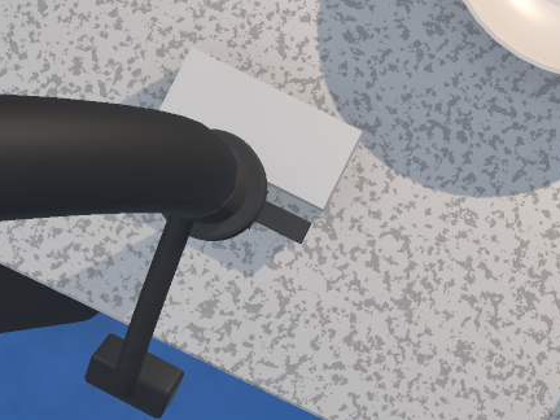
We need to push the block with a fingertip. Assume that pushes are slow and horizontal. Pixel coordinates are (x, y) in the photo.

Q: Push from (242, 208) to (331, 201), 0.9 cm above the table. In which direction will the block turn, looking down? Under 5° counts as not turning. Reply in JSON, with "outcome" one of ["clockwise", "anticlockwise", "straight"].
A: {"outcome": "anticlockwise"}

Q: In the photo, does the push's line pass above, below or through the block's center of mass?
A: Below it

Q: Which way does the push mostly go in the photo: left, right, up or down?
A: right
